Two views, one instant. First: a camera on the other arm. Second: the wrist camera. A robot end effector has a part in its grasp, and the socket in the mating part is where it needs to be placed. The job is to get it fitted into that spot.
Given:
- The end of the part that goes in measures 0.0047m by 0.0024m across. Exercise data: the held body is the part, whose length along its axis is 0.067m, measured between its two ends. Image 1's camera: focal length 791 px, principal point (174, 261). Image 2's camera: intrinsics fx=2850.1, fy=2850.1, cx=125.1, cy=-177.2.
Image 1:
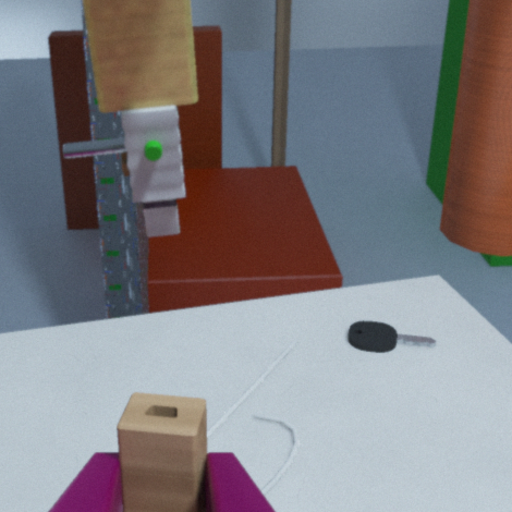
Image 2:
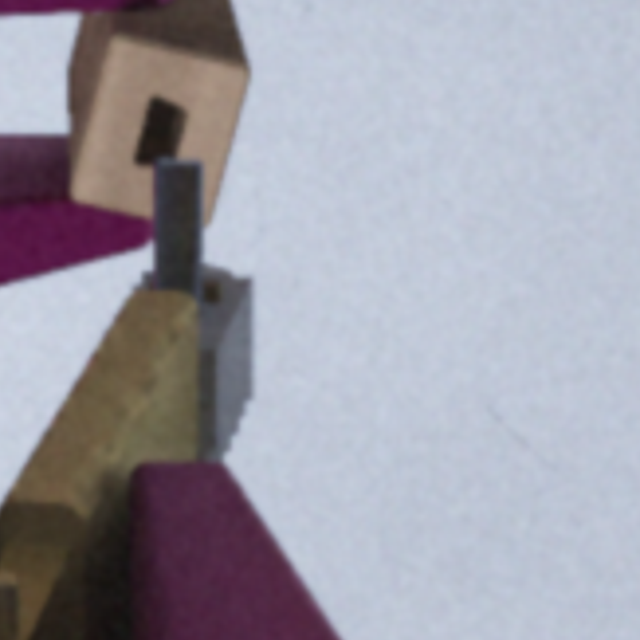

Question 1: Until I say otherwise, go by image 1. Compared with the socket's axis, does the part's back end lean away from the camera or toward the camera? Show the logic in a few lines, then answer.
If it were straight, the part would be seen about 69° from end-on
It's seen about 57° from end-on
Its back end leans 69 - 57 = 12° toward the camera, so its tip points away from the camera
Answer: toward

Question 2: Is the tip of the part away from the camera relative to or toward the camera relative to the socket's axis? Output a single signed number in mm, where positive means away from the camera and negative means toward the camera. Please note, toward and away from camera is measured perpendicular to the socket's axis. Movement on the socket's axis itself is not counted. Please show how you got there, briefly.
Image 1: tip at (163, 231), socket at (162, 411)
Image 2: tip at (214, 299), socket at (161, 134)
Let g be the gap along the axis, d the offset away from image 1's camera, and s the offset to the right in image 1
s ≈ 1.3 mm
In image 1 it looks 25.7 mm out along the axis: 0.83 g + 0.56 d = 25.7
In image 2 it looks 1.6 mm across the axis (right is positive): 0.99 d - 0.16 s = 1.6
Solving: g = 29.7 mm, d = 1.8 mm
Answer: 1.8

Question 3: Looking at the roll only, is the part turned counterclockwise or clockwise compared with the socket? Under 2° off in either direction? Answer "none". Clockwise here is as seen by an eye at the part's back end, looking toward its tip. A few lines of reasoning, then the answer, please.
Across its tip, its midline runs from (147, 232) to (179, 229)
Matched to the socket, that would run from (147, 230) to (178, 231)
So it's rolled about 14° counterclockwise
Answer: counterclockwise

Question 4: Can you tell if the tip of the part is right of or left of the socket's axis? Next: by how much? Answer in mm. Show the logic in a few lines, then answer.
Tip at (163, 231), socket at (162, 411)
Gap along the axis ≈ 29.7 mm
Pushed straight in, it lands at (170, 404)
Its miss has a component of 8.1 px right
Scale that way ≈ 6.29 px/mm
Offset = 8.1 / 6.29 = 1.3 mm
Answer: 1.3 mm right
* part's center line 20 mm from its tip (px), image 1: (148, 103)
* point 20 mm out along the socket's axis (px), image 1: (157, 297)
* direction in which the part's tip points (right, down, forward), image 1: [0.09, 0.81, 0.58]
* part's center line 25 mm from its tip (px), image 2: (145, 437)
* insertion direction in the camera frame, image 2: [-0.03, -0.19, 0.98]
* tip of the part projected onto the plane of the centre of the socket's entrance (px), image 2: (187, 151)
